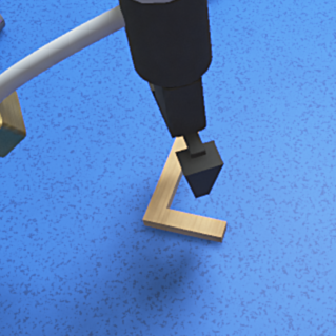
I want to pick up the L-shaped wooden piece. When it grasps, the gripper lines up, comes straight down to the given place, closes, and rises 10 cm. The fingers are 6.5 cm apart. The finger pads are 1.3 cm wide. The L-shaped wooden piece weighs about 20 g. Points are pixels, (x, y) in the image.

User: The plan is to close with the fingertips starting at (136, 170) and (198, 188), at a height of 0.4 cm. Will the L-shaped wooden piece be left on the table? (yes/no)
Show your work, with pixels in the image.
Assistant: Way in: clear.
The fingers overlap it by 0.6 cm from their tips.
Width at the pads: 1.7 cm
Once gripped, the pads press on it head-on.
Weight: about 20 g
Center of mass: (179, 187), 1.3 cm horizontally from the middle of where it's gripped
The pads can hold that.
Answer: no
